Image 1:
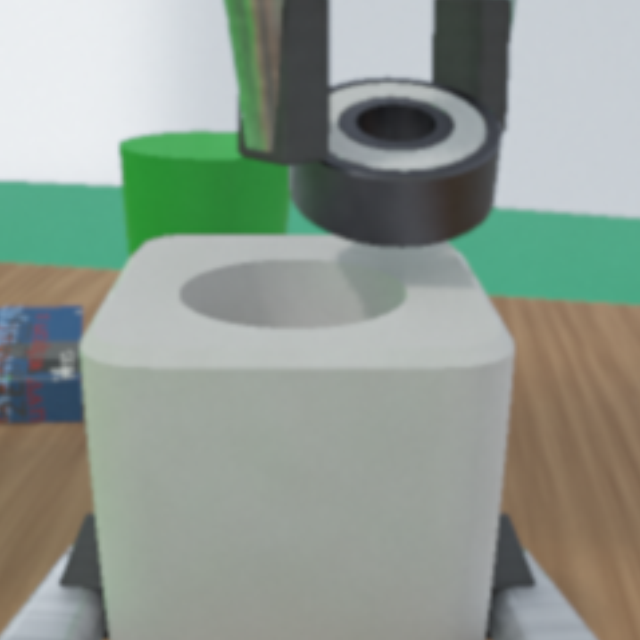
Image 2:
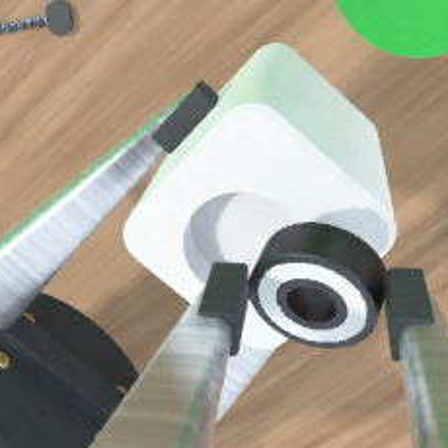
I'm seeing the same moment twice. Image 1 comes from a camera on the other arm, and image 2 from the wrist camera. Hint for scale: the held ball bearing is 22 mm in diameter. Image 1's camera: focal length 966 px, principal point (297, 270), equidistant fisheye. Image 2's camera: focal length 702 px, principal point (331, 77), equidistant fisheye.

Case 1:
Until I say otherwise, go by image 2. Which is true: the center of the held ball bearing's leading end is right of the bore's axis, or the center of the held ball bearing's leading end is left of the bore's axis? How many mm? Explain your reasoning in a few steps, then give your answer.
Leading end at (324, 272), bore at (243, 248)
Gap along the axis ≈ 8.2 mm
Pushed straight in, it lands at (324, 249)
Its miss has a component of 80.3 px right
Scale that way ≈ 5.55 px/mm
Offset = 80.3 / 5.55 = 14.5 mm
=> 14.5 mm right

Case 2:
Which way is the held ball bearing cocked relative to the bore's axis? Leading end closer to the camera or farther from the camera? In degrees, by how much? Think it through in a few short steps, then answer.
If it were straight, the held ball bearing would be seen about 30° from end-on
It's seen about 47° from end-on
Its rear end leans 47 - 30 = 17° farther from the camera, so its leading end points closer to the camera
=> 17° closer

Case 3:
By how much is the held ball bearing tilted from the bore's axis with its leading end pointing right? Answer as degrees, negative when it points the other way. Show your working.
Leading end at (324, 272)
10 mm back along its center line: (307, 314)
If it were straight, that would be at (323, 303)
The difference has a component of 13.8 px left
At about 6.33 px/mm, that's 13.8 / 6.33 = 2.2 mm
Its rear end leans asin(2.2 / 10) = 13° that way, so its leading end points right
=> 13

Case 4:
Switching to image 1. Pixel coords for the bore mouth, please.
(293, 290)

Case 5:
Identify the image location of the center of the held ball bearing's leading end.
(392, 187)

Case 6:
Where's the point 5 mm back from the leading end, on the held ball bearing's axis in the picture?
(394, 147)

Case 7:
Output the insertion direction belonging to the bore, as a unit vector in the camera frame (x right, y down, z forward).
[0.00, 0.96, 0.28]

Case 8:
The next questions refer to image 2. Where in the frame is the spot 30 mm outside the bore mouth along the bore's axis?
(220, 344)

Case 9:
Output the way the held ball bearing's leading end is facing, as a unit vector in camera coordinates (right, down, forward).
[0.25, -0.46, 0.85]

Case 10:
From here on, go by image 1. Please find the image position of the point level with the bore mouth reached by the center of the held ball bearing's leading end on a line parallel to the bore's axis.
(391, 262)
